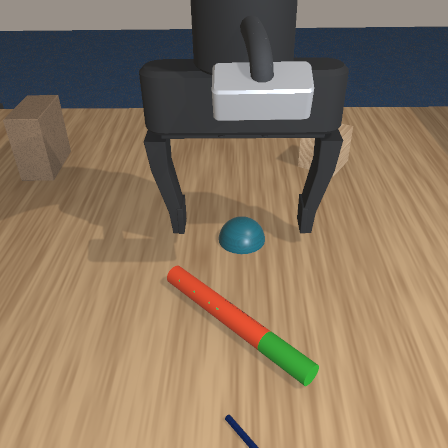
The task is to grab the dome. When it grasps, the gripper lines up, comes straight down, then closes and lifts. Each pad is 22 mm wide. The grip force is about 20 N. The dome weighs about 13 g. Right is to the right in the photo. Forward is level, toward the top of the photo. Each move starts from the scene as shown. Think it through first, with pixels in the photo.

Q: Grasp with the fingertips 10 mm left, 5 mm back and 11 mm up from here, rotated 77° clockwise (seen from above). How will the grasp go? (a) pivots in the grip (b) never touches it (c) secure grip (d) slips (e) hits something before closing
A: Open fingertips: (219, 190) and (246, 255)
Their height above the table: 24 mm
Way in: clear.
Between the pads: nothing. They close 2 mm short of it.
Answer: b

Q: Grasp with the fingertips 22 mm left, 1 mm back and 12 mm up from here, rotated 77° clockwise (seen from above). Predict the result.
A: Open fingertips: (206, 187) and (230, 250)
Their height above the table: 25 mm
Way in: clear.
Between the pads: nothing. They close 6 mm short of it.
Answer: The fingers miss it, and close on air.

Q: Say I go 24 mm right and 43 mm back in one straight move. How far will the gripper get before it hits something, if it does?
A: Path of the gripper's tip: (241, 225) to (271, 255)
Height above the table: 13 mm to 13 mm
Nothing is in the way.
Answer: All the way
